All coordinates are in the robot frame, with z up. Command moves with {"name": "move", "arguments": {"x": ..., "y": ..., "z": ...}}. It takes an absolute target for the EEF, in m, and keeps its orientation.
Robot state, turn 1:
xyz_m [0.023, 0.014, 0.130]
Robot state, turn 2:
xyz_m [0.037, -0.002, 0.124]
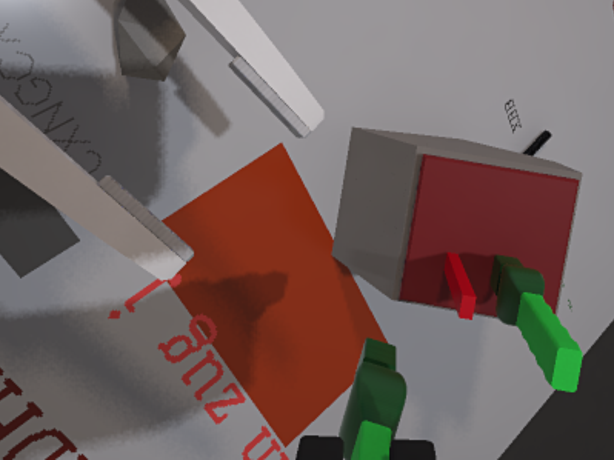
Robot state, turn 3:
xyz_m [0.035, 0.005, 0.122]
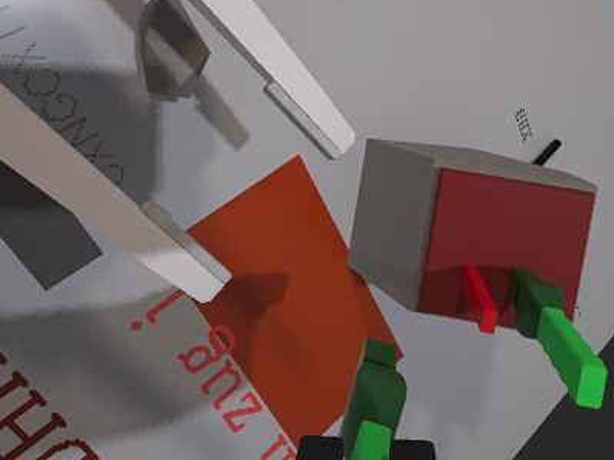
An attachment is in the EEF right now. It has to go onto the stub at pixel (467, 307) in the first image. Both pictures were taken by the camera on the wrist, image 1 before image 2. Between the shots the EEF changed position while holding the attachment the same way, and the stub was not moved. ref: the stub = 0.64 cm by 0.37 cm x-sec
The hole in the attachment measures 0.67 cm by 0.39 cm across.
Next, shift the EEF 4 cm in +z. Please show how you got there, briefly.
Now at [0.035, 0.005, 0.122]
Move by [0.000, 0.000, 0.040]
x: 0.035 + 0.000 = 0.035
y: 0.005 + 0.000 = 0.005
z: 0.122 + 0.040 = 0.162
So: {"name": "move", "arguments": {"x": 0.035, "y": 0.005, "z": 0.162}}
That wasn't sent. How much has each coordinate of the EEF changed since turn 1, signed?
[0.012, -0.009, -0.008]
